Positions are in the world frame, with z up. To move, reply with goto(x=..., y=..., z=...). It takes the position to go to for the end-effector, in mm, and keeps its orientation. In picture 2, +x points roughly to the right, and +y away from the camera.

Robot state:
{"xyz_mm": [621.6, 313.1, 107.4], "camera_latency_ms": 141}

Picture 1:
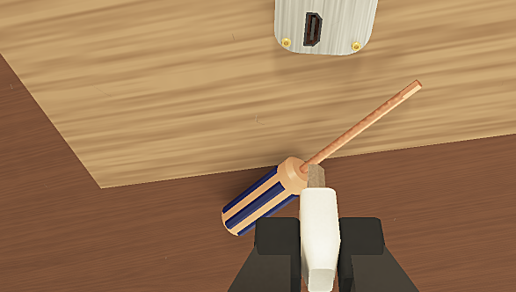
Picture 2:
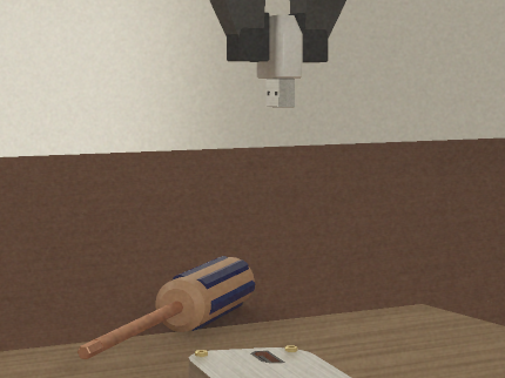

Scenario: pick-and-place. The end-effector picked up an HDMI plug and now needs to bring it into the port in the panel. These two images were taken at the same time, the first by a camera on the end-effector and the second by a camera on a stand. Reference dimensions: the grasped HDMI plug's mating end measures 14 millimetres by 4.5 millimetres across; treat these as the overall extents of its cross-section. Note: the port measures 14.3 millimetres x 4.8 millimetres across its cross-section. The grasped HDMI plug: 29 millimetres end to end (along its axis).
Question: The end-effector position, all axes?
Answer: [621.6, 313.1, 107.4]
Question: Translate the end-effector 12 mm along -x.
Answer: goto(x=609.6, y=313.1, z=107.4)
